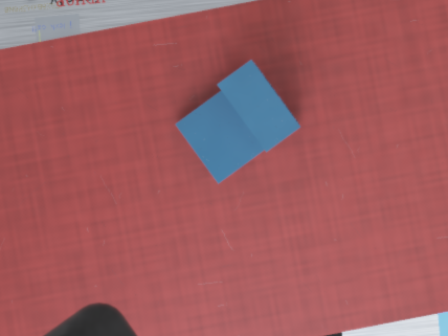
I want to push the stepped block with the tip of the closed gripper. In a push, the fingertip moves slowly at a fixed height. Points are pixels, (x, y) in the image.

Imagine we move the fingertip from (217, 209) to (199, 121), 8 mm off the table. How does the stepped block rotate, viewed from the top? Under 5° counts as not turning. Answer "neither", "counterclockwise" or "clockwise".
clockwise

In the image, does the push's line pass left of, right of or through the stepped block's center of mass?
Left of it

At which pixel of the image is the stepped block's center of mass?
(251, 113)

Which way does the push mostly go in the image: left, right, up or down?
up
